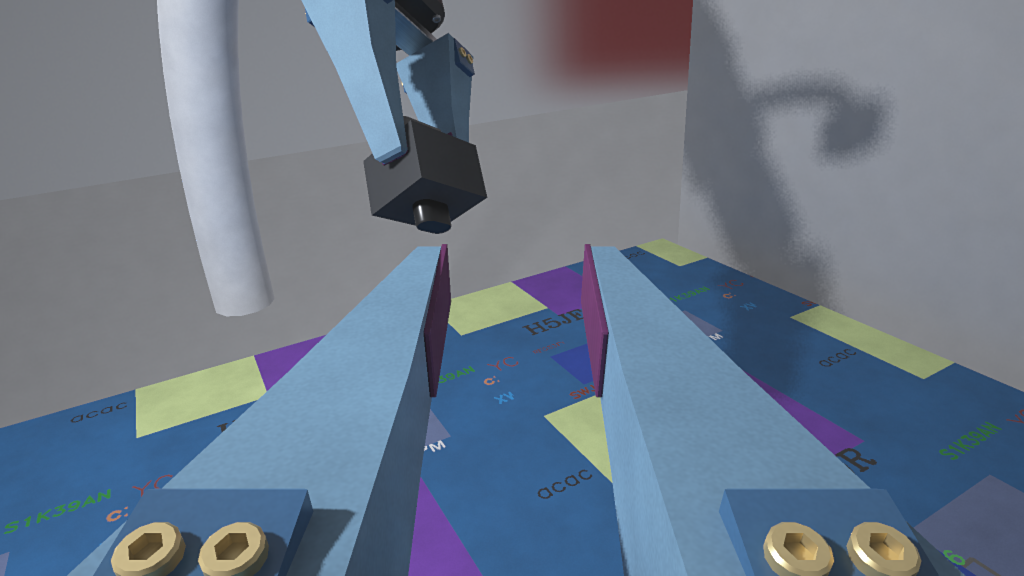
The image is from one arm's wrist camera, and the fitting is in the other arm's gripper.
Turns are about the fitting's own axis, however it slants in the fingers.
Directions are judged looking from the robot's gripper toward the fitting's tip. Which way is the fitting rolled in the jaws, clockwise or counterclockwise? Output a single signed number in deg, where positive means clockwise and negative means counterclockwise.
+15
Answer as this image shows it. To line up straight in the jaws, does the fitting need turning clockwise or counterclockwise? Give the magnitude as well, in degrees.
clockwise, 15°
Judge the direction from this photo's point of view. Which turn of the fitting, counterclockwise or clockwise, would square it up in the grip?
clockwise
